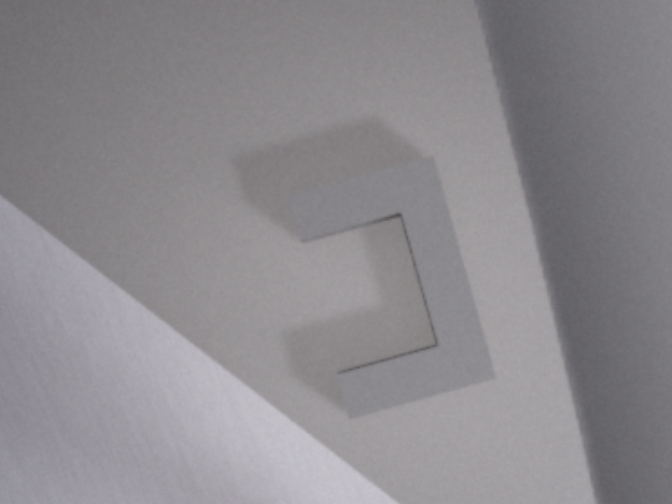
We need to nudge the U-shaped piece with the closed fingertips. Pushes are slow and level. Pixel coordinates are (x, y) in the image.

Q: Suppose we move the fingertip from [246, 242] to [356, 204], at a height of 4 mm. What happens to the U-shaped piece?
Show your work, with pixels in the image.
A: In the image, it goes mostly right.
The center of mass is at [406, 283].
The push's line passes above the center of mass.
Pushing right, above the center of mass, turns it clockwise.
Answer: It slides, and turns clockwise by about 25° (seen from above).
